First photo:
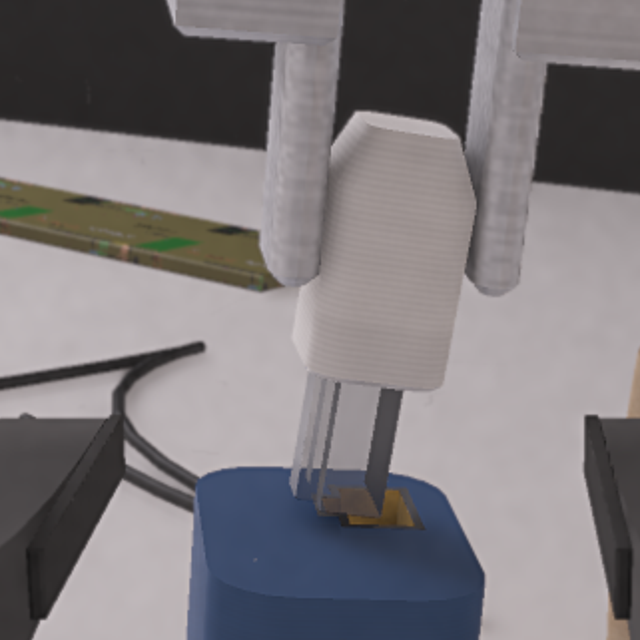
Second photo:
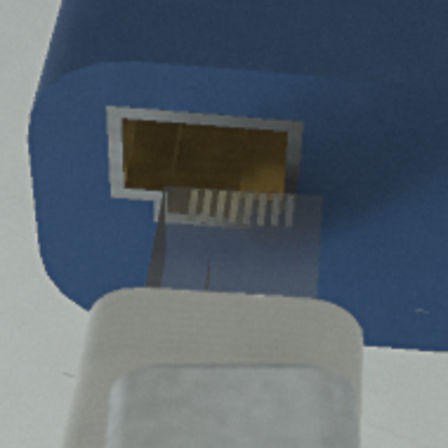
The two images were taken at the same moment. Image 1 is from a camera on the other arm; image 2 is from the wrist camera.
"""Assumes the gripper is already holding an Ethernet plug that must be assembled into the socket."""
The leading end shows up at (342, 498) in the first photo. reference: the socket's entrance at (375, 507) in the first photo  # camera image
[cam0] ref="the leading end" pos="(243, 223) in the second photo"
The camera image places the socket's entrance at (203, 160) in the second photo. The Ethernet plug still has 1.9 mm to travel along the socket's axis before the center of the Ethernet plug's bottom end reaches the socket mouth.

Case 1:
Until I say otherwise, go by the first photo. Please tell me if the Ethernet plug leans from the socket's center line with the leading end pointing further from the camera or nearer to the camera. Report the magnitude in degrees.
Nearer, 1°
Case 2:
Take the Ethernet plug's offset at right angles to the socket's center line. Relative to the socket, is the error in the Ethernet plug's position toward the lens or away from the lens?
Toward the lens
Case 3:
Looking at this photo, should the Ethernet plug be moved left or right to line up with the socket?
It should be moved right.
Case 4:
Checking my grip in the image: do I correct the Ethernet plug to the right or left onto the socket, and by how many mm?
Right, 3.7 mm
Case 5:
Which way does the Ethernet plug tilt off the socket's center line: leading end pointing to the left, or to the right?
Left
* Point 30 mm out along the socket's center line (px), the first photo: (399, 239)
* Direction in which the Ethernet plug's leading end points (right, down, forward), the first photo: [-0.18, 0.95, 0.26]
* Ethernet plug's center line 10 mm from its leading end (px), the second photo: (231, 315)
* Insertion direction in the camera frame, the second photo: [0.09, -0.74, 0.67]
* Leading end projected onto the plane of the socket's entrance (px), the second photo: (245, 204)
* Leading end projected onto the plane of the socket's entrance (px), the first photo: (340, 515)
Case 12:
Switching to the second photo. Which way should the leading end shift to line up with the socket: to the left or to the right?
Left
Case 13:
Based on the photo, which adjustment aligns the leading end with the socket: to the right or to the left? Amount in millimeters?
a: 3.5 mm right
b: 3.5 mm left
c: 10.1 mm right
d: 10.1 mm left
b
